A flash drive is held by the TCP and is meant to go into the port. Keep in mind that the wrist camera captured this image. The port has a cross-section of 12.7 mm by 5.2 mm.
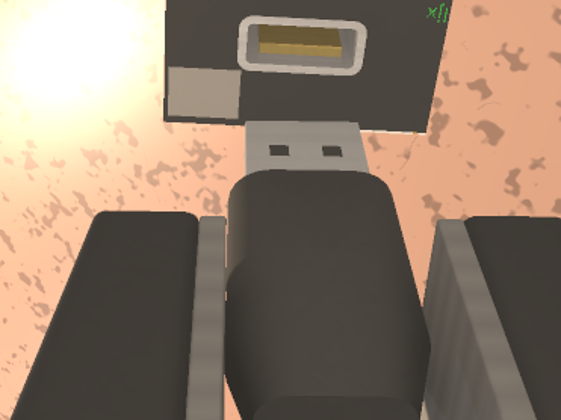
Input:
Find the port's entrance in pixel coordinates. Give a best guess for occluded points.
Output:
(301, 46)
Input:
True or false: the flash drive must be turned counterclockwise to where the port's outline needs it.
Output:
False
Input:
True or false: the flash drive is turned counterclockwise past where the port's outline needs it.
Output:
True
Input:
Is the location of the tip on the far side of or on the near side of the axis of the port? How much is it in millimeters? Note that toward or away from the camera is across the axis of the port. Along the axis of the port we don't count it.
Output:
far side, 6 mm
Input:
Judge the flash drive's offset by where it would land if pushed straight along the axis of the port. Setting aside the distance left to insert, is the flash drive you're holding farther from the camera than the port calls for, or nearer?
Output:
Farther
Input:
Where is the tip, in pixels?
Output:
(300, 137)
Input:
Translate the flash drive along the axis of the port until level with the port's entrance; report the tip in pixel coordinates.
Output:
(295, 88)
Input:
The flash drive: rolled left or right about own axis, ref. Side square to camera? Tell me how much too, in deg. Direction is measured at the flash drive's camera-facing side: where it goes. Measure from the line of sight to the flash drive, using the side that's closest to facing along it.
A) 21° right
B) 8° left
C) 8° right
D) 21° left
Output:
C
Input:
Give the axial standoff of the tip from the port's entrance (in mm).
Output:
10 mm
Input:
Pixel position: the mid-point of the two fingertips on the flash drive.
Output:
(321, 328)
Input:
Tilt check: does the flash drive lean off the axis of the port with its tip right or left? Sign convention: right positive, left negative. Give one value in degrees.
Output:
0
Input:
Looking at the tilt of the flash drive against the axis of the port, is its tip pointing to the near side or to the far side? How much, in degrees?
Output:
0°
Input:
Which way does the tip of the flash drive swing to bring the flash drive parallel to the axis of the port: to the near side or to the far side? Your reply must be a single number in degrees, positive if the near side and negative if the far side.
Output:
0
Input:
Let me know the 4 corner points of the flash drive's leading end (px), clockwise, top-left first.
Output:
(245, 119), (358, 120), (354, 155), (244, 154)
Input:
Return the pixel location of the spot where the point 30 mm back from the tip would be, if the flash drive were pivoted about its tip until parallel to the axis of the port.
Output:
(326, 363)
